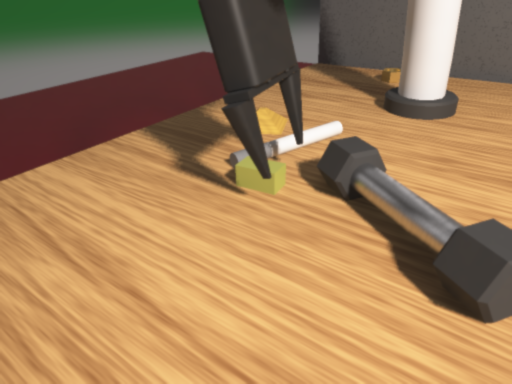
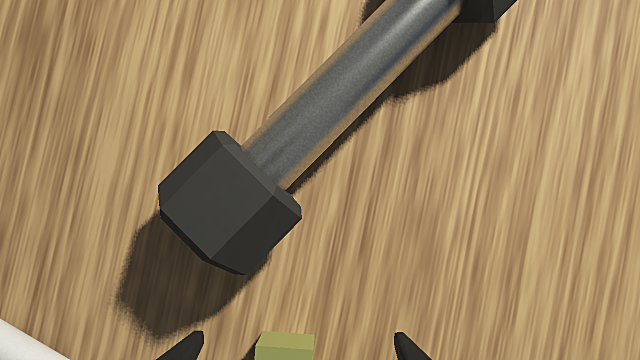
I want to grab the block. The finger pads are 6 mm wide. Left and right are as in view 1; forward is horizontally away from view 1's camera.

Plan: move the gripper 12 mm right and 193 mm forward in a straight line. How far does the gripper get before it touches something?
All the way
